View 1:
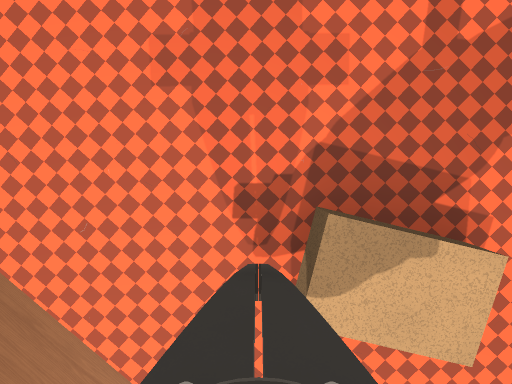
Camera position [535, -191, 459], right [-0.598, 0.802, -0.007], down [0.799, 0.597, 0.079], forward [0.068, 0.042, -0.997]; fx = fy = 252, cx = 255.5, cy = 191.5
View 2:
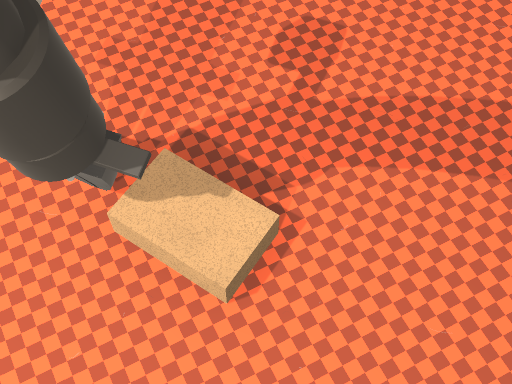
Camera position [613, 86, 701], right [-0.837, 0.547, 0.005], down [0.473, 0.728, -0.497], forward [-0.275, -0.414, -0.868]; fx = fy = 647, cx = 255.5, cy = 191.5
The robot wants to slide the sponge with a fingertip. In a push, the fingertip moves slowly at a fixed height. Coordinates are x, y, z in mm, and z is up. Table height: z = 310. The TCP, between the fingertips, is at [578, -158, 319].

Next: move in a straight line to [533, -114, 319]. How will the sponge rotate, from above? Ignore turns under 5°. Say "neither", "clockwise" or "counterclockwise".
clockwise

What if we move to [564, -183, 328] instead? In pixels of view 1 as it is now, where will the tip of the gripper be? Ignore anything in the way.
[236, 224]

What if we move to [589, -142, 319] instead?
[269, 298]

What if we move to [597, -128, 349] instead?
[286, 359]
